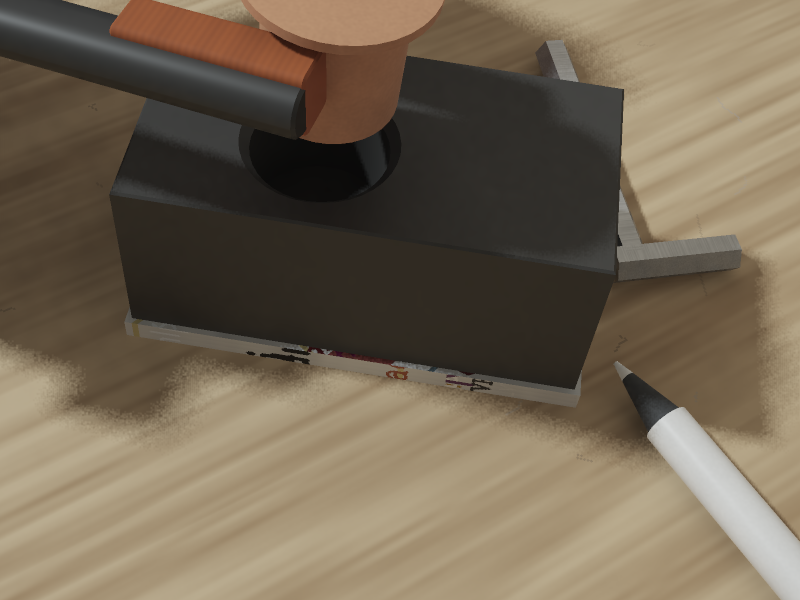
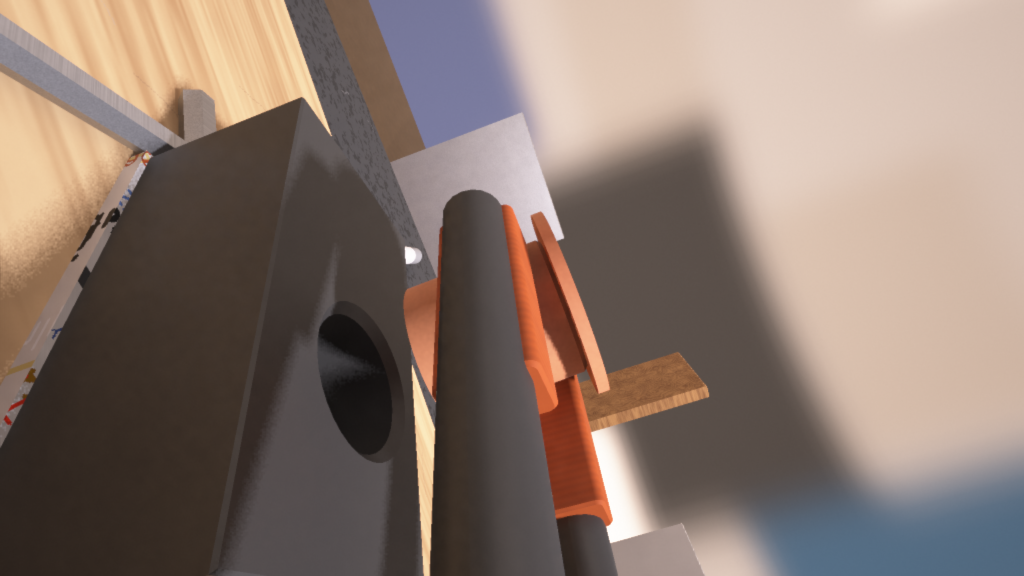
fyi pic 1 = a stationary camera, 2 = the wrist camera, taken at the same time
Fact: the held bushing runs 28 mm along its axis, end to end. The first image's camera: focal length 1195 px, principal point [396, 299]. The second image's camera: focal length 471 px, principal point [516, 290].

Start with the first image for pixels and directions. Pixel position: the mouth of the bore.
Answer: [320, 141]
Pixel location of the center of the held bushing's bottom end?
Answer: [327, 90]
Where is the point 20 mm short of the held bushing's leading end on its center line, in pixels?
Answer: [337, 8]
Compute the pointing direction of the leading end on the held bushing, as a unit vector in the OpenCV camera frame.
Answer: [-0.13, 0.56, 0.82]
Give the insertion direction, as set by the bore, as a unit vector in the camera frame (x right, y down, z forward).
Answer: [-0.07, 0.59, 0.80]
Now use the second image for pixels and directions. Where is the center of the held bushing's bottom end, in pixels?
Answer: [434, 352]
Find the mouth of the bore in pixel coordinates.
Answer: [367, 378]
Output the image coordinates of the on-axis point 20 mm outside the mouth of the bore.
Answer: [463, 346]
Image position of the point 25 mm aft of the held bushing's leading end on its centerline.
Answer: [556, 306]
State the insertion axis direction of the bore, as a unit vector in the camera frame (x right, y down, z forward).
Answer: [-0.94, 0.32, 0.10]
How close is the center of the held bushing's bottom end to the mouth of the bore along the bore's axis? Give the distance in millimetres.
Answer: 14.0 mm
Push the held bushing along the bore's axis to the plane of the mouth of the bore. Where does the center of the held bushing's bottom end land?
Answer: [367, 374]
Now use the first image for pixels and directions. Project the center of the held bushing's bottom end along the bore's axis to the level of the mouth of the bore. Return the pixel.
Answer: [326, 143]
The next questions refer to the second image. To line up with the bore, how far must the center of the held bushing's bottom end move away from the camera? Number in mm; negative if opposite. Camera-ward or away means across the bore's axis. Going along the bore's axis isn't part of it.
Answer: -0.9
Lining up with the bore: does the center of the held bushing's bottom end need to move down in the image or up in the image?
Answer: Down
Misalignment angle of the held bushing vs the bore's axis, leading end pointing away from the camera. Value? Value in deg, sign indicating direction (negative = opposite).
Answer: -3
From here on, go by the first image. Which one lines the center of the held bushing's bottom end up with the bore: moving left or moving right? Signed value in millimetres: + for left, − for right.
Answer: 1.1
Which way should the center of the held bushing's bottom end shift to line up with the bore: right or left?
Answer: Left
